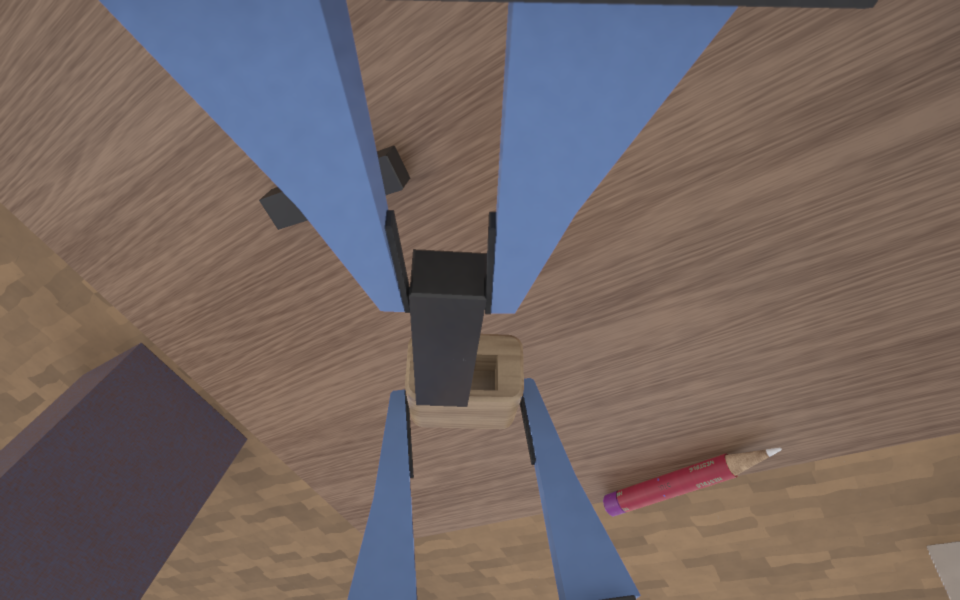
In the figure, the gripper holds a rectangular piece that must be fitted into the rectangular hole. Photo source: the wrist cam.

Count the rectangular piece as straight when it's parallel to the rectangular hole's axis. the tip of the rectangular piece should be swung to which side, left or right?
right

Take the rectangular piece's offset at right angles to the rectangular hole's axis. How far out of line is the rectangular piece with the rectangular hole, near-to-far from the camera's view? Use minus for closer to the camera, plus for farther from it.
-11.7 mm

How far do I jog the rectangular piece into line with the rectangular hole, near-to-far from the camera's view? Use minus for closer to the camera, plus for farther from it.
+11.7 mm

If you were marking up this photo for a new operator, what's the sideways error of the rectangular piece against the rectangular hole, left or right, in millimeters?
Left, 11.2 mm

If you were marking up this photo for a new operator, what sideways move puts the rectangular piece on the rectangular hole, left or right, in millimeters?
Right, 11.2 mm

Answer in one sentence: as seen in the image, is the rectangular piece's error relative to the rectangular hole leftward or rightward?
Its error is leftward.
